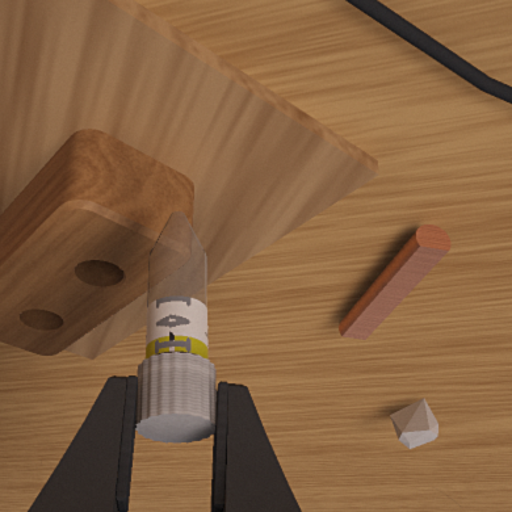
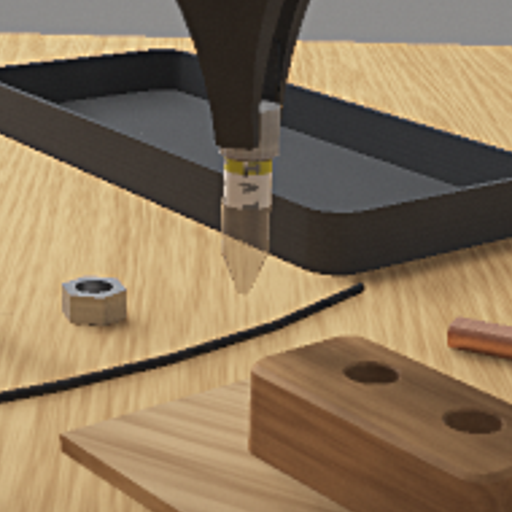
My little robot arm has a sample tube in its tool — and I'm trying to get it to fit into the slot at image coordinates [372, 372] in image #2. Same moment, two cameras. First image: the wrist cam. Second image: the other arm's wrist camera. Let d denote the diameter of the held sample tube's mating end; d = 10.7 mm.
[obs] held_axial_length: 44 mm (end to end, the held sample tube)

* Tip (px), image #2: (243, 292)
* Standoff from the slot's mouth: 8 mm
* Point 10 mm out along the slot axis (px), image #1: (94, 311)
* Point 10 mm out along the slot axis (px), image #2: (375, 329)
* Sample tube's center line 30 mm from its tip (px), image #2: (248, 165)
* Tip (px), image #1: (177, 215)
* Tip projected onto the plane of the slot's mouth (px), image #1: (179, 184)
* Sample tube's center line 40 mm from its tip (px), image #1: (176, 408)
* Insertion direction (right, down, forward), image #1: [0.06, -0.89, 0.45]

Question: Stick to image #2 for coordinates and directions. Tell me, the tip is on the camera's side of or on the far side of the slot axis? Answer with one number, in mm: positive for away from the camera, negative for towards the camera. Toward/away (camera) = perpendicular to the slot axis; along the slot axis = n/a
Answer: 25

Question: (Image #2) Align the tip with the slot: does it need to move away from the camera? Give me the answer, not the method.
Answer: No
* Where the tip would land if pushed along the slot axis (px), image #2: (242, 323)

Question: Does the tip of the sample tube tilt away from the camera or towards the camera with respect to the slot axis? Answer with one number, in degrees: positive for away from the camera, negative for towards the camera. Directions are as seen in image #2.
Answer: -2.4

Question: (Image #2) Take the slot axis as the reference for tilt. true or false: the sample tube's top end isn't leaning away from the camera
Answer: false
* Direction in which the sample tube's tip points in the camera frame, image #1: [0.02, -0.89, 0.45]
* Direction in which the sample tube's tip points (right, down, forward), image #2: [-0.04, 0.95, 0.30]
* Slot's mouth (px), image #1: (99, 275)
